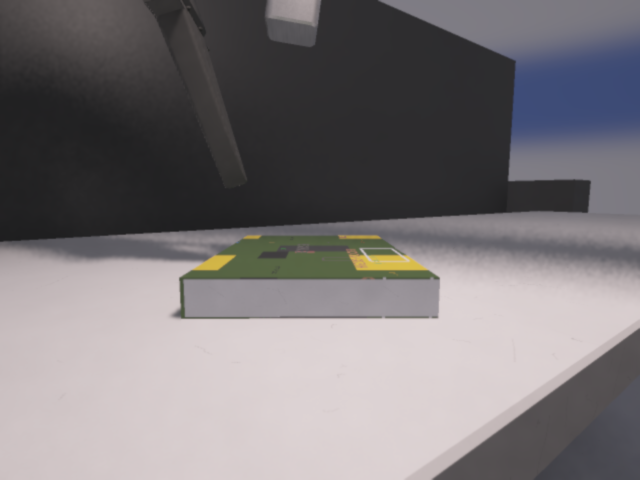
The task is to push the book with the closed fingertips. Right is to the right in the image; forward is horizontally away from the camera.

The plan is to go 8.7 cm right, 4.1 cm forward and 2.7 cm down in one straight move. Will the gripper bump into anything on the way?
No
